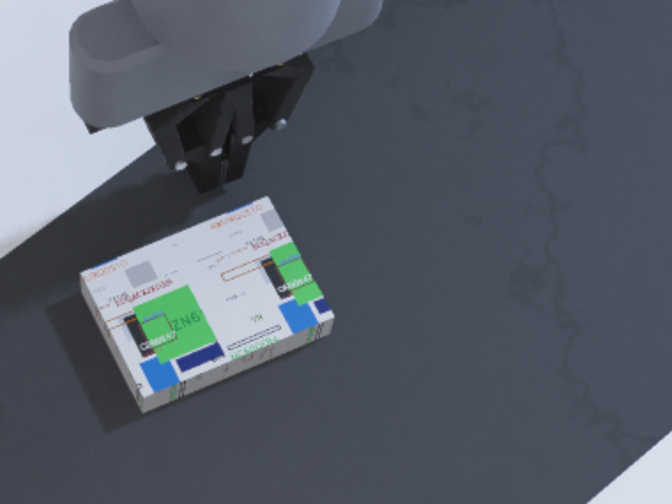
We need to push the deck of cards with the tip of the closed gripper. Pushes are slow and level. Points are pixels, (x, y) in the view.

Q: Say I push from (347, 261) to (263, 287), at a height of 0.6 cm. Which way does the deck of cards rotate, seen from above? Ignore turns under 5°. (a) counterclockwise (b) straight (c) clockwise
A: b

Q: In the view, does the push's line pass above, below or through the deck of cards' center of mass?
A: Through it

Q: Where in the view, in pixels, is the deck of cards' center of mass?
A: (205, 303)

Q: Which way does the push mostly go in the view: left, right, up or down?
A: left
